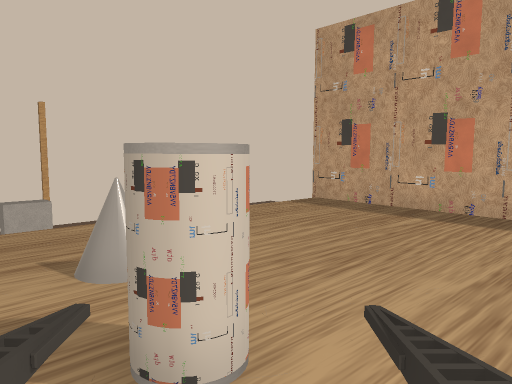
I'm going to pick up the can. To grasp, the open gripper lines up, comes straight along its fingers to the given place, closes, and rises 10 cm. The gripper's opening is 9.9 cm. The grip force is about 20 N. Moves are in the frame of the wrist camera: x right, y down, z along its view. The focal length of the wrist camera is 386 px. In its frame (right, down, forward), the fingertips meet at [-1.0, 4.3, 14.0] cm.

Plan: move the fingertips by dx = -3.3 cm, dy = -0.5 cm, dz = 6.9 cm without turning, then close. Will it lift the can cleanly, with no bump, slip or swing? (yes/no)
yes

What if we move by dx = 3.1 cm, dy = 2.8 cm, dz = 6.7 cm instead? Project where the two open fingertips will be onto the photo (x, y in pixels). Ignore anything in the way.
[202, 323] and [387, 324]

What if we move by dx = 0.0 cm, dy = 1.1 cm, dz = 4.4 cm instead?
[130, 303] and [338, 304]

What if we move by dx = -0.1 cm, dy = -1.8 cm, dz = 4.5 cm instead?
[128, 243] and [334, 244]
